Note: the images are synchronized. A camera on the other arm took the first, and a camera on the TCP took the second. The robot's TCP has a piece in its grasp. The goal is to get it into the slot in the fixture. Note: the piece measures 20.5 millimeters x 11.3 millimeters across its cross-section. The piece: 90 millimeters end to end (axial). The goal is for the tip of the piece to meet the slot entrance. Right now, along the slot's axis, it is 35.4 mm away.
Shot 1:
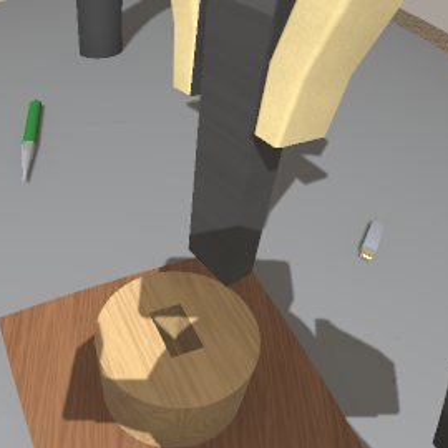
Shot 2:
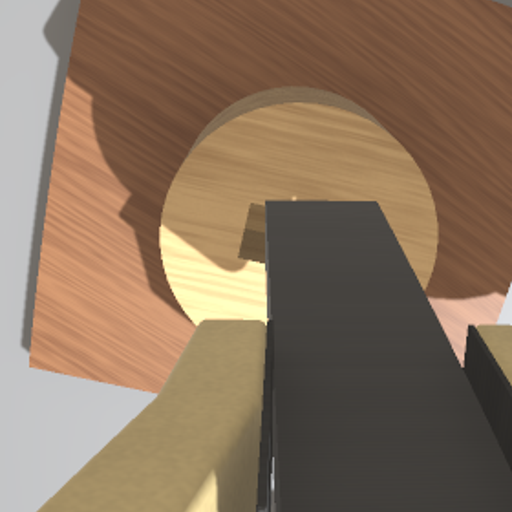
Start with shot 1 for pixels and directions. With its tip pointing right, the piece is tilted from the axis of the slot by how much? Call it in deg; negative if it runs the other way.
+1
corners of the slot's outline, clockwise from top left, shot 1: (148, 313), (180, 303), (204, 347), (171, 358)

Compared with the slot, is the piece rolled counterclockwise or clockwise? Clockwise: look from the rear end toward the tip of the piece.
counterclockwise

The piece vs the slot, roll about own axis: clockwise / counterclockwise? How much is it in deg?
counterclockwise, 13°

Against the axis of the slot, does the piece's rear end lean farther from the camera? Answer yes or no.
no

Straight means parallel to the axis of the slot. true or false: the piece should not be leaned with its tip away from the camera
true
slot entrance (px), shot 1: (176, 329)

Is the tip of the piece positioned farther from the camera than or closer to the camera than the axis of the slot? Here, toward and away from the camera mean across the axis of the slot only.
farther

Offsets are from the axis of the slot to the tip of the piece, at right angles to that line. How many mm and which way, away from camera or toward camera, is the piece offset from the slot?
6.2 mm away from the camera.
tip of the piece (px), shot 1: (219, 261)

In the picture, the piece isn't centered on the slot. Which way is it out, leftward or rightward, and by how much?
Rightward, 12.2 mm
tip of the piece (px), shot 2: (320, 229)
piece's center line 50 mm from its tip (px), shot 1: (238, 139)
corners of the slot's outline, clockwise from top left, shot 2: (250, 202), (347, 224), (332, 279), (237, 258)
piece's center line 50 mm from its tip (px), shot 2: (352, 355)
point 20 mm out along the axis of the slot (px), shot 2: (294, 268)
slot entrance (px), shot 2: (292, 241)
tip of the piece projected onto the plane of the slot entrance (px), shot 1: (208, 321)
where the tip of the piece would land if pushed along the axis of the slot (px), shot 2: (310, 187)
